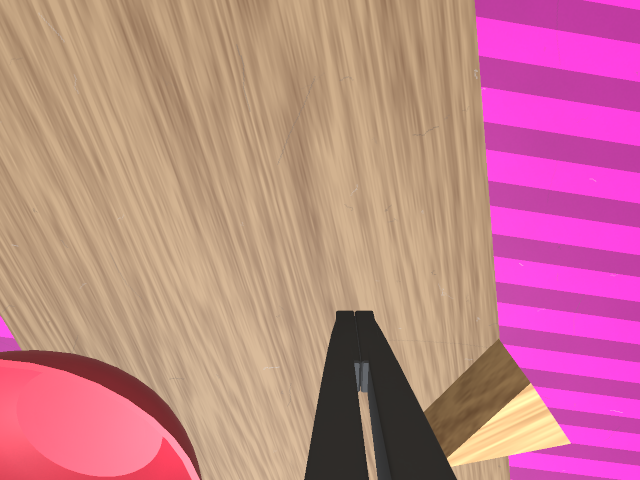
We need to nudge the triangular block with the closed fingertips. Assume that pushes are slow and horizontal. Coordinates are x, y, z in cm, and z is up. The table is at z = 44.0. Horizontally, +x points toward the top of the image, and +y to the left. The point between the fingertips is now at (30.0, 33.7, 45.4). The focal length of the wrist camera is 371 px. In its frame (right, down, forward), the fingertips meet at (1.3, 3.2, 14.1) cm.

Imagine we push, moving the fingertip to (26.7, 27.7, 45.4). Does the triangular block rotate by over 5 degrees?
Yes.

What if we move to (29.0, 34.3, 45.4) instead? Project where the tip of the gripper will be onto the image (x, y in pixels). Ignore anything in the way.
(338, 347)

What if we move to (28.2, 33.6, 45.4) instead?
(355, 362)

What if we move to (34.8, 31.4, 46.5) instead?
(437, 209)
